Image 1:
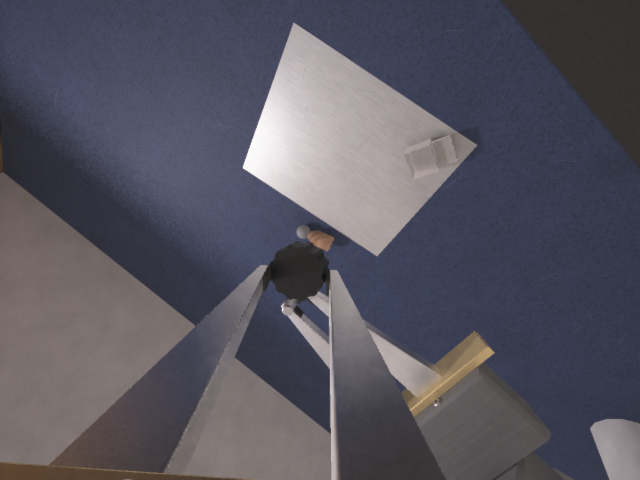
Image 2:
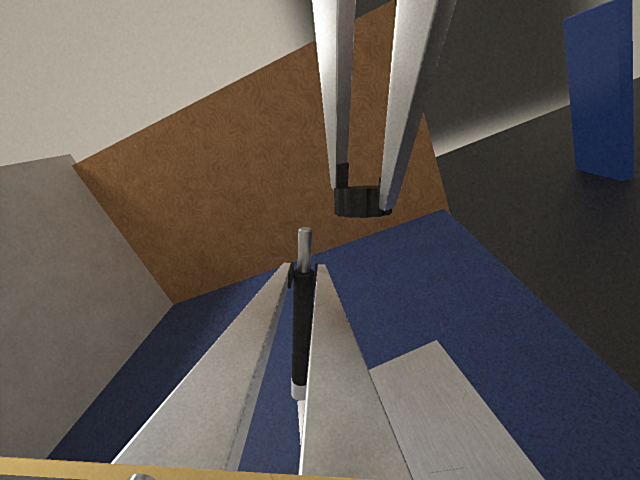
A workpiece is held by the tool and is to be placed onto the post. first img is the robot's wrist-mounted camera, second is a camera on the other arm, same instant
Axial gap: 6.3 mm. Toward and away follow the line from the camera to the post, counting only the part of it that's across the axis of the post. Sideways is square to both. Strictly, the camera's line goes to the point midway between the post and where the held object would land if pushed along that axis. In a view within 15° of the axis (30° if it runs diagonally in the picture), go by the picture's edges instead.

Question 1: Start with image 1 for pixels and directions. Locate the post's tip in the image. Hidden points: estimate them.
(287, 310)
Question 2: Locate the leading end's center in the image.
(303, 266)
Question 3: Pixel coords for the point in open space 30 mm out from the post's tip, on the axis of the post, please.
(274, 335)
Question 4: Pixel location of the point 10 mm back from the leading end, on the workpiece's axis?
(298, 271)
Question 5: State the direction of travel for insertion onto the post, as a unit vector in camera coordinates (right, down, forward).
[0.11, -0.18, 0.98]
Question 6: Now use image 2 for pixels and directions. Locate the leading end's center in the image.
(362, 213)
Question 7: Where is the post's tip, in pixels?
(305, 228)
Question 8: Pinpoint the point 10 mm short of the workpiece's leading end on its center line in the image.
(362, 194)
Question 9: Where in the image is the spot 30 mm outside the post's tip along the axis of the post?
(306, 166)
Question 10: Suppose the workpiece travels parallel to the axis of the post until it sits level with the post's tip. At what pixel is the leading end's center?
(361, 225)
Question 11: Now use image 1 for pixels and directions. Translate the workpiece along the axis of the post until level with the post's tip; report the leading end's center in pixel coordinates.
(305, 263)
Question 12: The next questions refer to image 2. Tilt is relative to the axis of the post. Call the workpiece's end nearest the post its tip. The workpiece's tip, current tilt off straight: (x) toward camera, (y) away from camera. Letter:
x
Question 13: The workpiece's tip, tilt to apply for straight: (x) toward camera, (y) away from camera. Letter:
y
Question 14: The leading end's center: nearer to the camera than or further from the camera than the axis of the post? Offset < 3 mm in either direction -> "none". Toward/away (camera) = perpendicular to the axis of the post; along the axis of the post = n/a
Further
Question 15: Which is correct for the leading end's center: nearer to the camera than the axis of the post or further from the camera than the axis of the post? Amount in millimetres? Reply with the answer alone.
12.4 mm further
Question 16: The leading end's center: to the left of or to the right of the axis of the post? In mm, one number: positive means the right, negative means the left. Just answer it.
29.0
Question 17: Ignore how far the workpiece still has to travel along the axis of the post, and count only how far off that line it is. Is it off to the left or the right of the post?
right
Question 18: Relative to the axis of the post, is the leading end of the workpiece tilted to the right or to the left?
Right
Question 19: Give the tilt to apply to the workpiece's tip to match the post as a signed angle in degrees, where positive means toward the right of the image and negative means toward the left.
-4.9°
